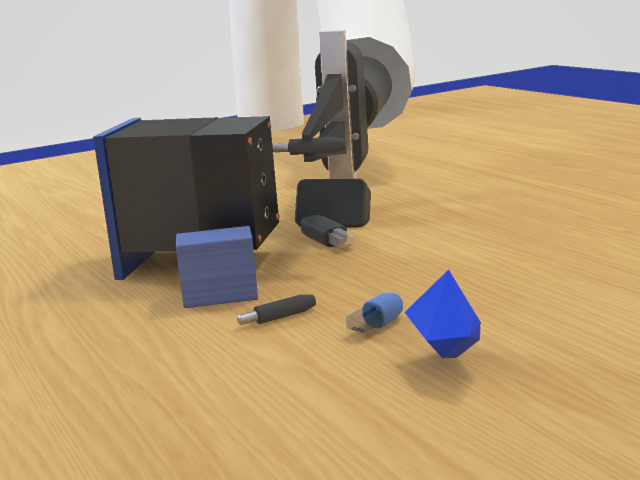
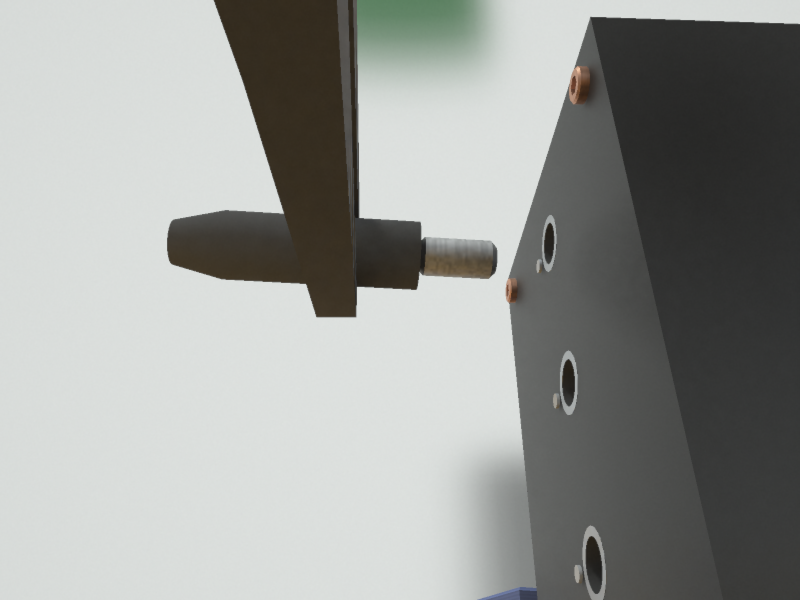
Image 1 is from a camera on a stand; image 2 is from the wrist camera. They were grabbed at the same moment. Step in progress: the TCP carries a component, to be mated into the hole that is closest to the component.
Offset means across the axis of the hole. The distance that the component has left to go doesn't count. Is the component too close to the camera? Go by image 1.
Yes.

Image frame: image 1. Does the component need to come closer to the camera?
No.

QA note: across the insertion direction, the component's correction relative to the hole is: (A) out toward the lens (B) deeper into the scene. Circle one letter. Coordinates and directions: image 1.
B

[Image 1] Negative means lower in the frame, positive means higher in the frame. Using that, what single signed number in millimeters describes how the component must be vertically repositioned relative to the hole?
+2.5 mm

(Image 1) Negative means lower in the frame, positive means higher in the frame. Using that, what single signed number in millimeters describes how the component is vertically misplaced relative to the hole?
-2.5 mm

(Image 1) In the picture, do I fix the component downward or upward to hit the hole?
Fix it upward in the picture.

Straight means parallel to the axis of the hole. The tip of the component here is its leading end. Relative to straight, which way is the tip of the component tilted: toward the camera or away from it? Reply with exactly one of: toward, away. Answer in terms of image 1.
toward

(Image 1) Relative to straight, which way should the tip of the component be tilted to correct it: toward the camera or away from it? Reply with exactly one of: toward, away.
away

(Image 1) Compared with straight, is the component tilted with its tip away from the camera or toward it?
It's tilted with its tip toward the camera.
